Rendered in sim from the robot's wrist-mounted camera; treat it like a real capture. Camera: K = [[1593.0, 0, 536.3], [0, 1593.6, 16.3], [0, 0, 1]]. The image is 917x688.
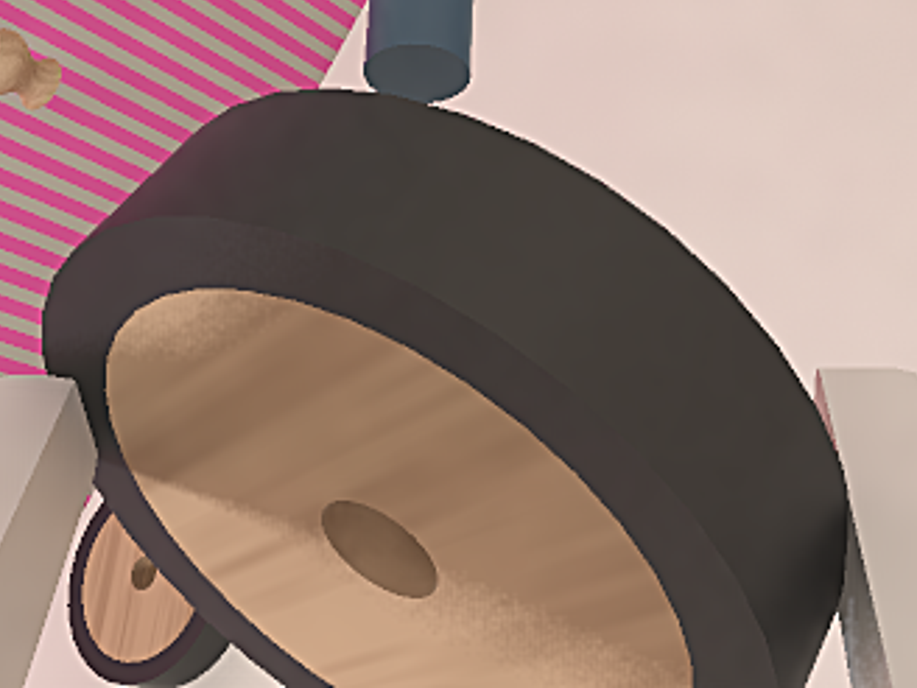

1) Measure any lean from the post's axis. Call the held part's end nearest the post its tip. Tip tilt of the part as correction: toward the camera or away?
As correction, the tip should be tilted 14° toward the camera.
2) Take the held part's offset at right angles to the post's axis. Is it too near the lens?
No
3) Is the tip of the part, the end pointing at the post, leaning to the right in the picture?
Yes
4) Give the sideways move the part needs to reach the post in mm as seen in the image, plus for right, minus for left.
-4.9 mm
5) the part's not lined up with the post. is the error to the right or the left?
to the right
